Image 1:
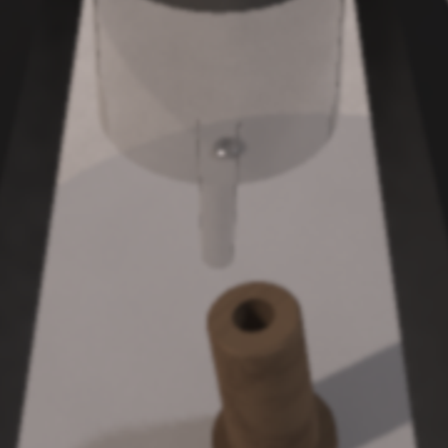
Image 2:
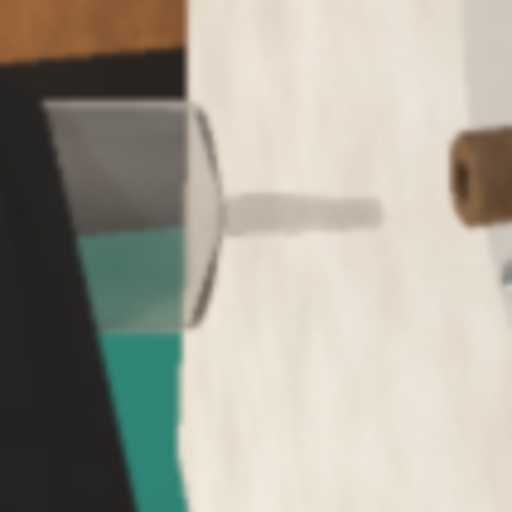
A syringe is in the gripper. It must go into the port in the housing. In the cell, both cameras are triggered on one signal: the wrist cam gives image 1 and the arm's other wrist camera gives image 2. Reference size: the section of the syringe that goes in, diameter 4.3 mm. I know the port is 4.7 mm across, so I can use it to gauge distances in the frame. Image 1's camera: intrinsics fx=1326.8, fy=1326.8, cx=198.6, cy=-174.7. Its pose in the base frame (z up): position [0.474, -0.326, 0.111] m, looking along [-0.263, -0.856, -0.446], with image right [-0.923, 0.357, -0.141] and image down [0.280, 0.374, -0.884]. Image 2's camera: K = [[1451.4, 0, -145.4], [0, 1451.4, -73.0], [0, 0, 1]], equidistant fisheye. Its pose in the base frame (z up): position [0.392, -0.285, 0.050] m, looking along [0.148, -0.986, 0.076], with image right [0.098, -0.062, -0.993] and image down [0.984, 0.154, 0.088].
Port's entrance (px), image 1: (253, 315)
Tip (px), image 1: (217, 256)
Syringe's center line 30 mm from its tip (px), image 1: (218, 23)
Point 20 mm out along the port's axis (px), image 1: (229, 173)
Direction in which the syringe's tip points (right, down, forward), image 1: [0.00, 0.89, 0.46]
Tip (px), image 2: (377, 213)
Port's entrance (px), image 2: (462, 180)
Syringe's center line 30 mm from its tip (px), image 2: (104, 216)
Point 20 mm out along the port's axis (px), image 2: (283, 202)
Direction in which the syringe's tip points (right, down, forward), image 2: [1.00, 0.02, 0.01]
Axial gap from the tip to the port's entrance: 9.5 mm
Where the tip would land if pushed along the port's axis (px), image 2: (460, 202)
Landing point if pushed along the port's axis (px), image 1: (229, 321)
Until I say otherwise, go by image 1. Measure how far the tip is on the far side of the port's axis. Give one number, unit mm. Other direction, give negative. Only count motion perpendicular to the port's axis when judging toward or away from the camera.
-0.2
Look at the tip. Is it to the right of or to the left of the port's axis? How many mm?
Left, 2.7 mm
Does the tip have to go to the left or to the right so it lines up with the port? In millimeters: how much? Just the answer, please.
Right, 2.7 mm
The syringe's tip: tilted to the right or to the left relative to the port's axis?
Left
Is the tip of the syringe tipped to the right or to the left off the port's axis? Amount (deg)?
Left, 8 deg
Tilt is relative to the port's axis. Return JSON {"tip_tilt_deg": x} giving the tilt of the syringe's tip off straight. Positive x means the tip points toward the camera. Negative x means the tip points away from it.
{"tip_tilt_deg": -2}
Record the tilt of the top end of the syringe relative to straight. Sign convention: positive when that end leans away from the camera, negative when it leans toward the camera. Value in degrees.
-2°
